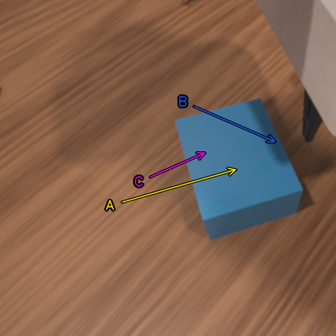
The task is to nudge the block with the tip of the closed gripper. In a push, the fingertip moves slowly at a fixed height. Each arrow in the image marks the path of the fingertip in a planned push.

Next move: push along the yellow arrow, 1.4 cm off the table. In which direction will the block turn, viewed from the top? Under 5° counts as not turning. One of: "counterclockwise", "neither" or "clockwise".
neither
